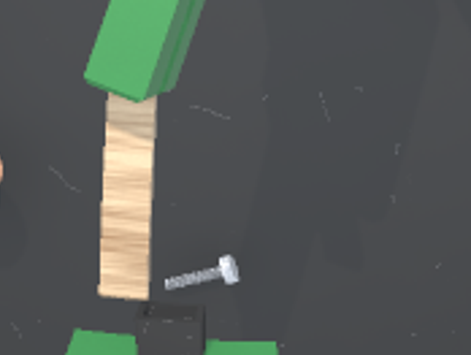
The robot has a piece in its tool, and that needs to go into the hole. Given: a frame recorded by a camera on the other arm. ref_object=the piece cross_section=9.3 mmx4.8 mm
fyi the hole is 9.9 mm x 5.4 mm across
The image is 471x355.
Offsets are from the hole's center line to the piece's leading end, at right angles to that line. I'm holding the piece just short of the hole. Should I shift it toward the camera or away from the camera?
I should shift it toward the camera.

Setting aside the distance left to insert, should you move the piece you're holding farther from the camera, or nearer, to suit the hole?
Nearer

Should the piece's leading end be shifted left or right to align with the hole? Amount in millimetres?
Right, 8.7 mm

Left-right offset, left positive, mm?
8.7 mm

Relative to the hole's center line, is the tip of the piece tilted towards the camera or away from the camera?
Towards

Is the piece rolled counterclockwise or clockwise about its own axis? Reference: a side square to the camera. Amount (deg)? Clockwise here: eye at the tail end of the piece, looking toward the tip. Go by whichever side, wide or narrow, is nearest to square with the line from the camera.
Clockwise, 7 deg

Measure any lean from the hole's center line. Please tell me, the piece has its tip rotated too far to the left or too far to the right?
Too far to the left.

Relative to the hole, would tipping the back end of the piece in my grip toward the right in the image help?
No

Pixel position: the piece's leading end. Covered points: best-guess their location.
(124, 296)

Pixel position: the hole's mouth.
(170, 311)

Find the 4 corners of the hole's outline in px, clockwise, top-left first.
(147, 303), (197, 306), (195, 319), (142, 316)

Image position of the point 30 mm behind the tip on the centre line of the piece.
(129, 154)

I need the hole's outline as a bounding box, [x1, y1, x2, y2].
[142, 303, 197, 319]

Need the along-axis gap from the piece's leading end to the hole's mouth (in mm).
0.9 mm

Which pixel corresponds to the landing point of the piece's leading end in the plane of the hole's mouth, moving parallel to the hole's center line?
(124, 300)
